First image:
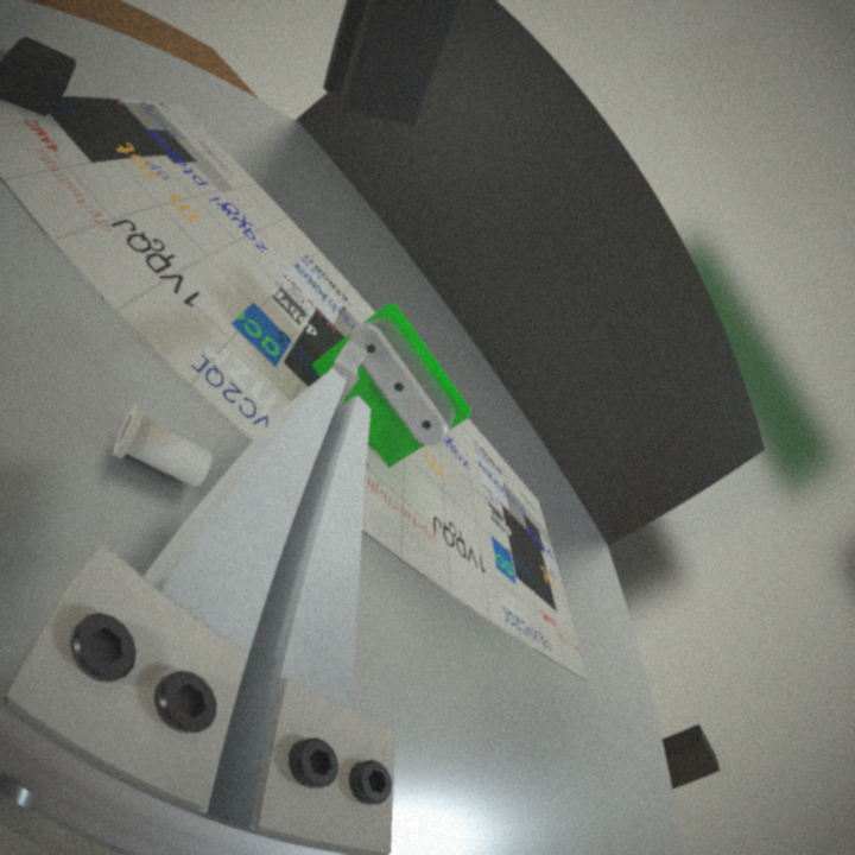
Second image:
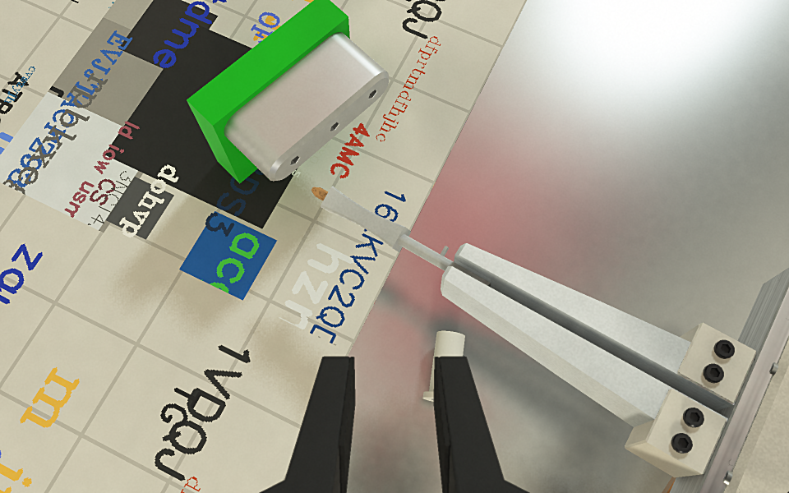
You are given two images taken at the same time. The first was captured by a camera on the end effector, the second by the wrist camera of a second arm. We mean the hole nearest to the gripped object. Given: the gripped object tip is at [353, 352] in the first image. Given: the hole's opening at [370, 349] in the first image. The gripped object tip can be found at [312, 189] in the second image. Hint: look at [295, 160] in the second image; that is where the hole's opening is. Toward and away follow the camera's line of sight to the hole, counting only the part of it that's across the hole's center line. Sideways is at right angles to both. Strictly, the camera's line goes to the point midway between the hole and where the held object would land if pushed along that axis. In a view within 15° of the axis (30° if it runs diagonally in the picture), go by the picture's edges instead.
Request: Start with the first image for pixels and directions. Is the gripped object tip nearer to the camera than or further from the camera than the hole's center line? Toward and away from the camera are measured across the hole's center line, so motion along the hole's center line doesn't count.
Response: Further
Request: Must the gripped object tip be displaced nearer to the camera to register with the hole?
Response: Yes
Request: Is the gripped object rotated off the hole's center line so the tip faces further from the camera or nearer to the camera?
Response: Further
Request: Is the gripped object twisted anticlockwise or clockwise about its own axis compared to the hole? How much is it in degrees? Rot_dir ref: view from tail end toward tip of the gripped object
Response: Can't tell exactly from this view: probably between 2 degrees clockwise and 31 degrees anticlockwise. I'd look again from closer, or from another side.
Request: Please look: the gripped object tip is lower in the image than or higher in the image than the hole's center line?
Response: Higher
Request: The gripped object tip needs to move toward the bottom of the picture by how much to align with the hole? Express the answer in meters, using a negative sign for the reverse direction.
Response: 0.0019
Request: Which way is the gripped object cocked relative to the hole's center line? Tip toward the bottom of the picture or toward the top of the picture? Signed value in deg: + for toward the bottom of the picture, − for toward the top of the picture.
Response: -10
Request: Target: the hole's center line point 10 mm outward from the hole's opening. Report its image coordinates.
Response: [362, 353]
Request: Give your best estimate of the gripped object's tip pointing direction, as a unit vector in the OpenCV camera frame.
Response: [-0.05, -0.41, 0.91]
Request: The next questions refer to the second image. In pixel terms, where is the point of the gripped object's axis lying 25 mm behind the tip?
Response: [373, 223]
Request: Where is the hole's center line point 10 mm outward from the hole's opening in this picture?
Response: [314, 179]
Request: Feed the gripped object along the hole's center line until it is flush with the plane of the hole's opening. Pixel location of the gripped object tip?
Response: [290, 167]
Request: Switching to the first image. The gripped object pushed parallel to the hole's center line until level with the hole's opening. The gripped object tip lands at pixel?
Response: [363, 347]
